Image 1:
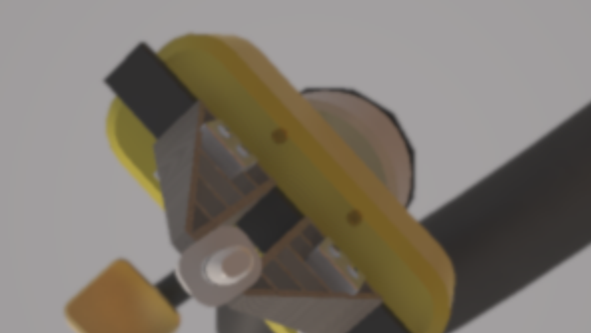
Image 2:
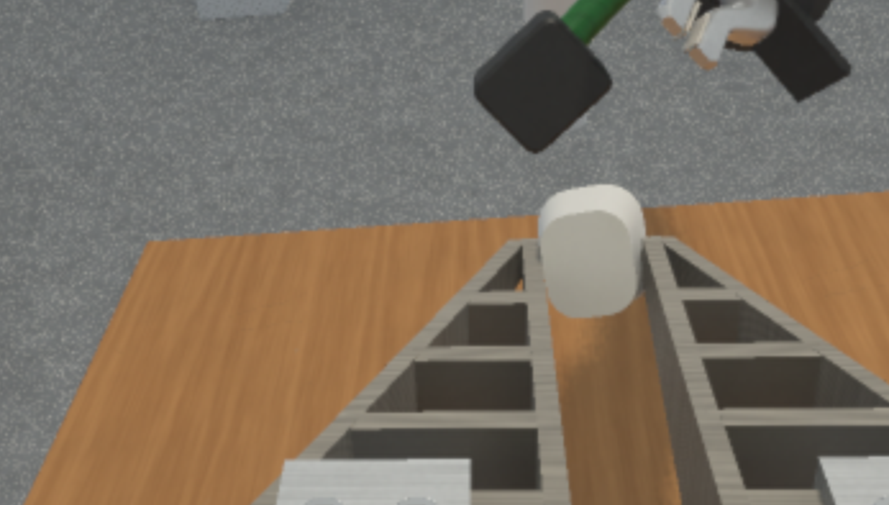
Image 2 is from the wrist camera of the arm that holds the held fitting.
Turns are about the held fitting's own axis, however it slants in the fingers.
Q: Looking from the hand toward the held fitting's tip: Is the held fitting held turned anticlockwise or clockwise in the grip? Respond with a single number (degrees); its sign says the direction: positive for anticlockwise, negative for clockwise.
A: 8.1
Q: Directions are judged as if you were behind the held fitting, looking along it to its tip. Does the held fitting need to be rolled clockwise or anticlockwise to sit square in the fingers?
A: Clockwise
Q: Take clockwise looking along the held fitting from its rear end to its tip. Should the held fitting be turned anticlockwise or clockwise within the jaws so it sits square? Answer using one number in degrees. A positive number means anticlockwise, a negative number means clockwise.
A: -8.1
